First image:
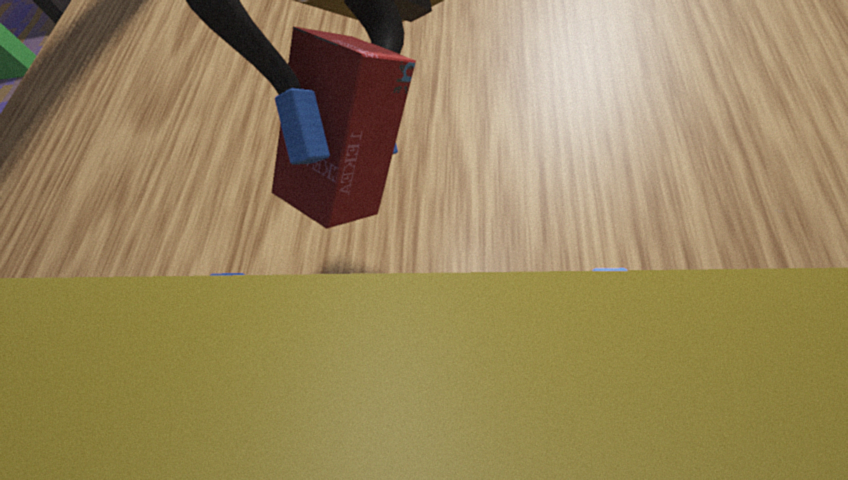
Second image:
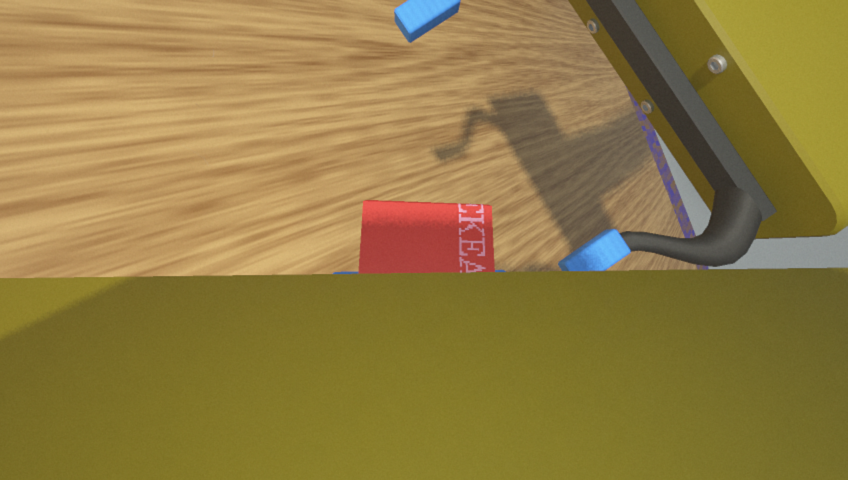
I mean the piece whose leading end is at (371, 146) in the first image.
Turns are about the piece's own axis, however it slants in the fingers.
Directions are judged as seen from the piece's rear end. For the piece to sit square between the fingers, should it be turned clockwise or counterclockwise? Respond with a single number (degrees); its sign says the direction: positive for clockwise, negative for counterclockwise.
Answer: -3
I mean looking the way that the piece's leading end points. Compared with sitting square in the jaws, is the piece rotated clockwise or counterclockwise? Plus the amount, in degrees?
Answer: clockwise, 3°
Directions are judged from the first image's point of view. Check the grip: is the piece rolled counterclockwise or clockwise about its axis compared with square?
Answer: counterclockwise
